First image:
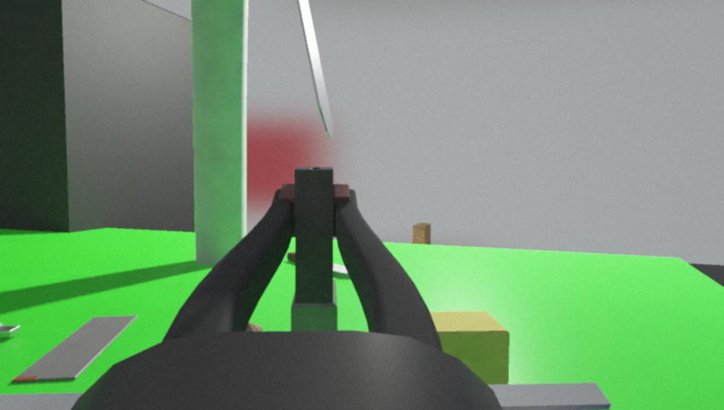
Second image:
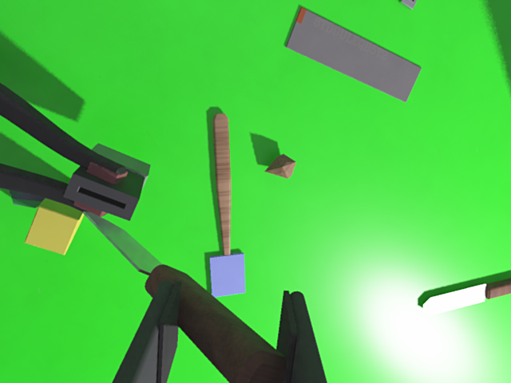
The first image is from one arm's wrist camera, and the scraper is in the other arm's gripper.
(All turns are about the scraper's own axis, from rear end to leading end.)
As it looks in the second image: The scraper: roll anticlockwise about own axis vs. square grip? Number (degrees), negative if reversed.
-31
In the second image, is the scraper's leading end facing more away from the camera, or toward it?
away
